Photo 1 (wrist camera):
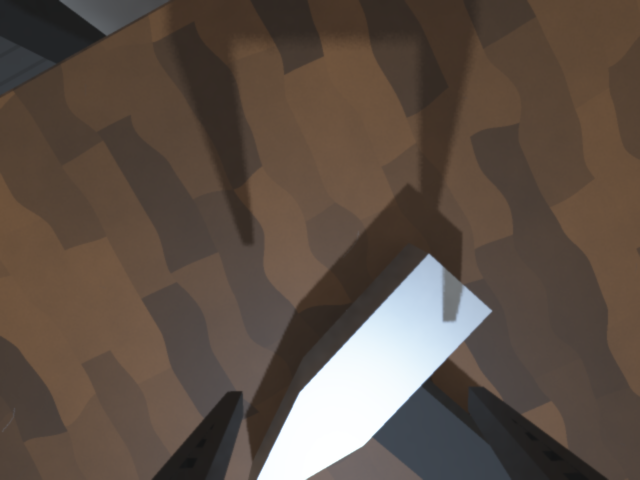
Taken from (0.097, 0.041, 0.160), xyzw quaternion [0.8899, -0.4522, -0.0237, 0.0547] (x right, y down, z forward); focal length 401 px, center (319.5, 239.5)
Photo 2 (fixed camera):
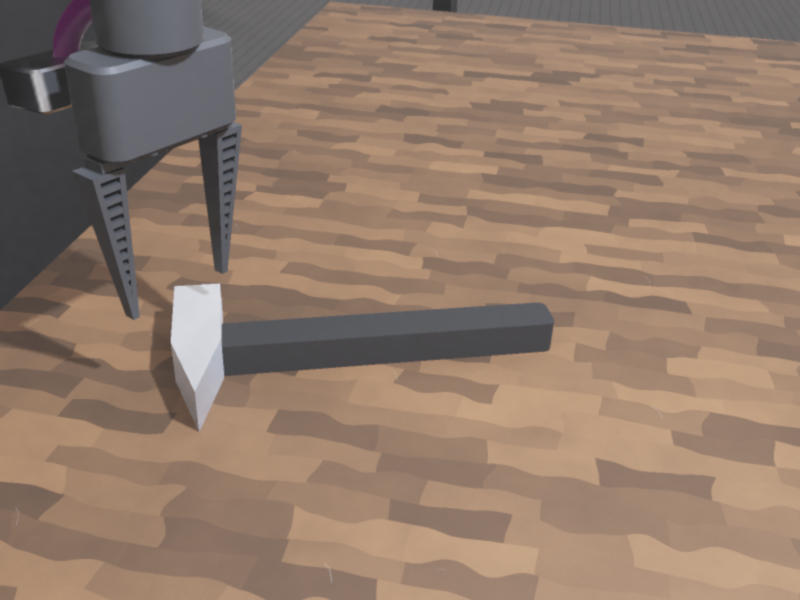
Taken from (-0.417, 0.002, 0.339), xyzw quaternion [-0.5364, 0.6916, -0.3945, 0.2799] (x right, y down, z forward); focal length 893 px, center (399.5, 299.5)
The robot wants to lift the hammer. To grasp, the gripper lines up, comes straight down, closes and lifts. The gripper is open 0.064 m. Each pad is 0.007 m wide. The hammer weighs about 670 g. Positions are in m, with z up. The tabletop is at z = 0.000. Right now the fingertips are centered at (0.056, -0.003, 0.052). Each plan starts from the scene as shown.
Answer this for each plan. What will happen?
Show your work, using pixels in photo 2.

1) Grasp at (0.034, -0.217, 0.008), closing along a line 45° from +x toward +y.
Open fingertips: (473, 315) and (561, 345)
Their height above the table: 0.008 m
Way in: clear.
The fingers overlap it by 0.014 m from their tips.
Width at the pads: 0.044 m
Once gripped, the pads press on it about 25° from head-on.
Weight: about 670 g
Center of mass: (220, 342), 0.195 m horizontally from the middle of where it's gripped
That's more twist than the pads can resist.
Answer: It swings in the fingers, since they grip too far from its center of mass.

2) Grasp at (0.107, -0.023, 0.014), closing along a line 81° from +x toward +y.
Open fingertips: (161, 299) and (258, 296)
Their height above the table: 0.014 m
Way in: clear.
Between the pads: nothing. They close 0.003 m to the side of it.
Answer: The fingers miss it, and close on air.
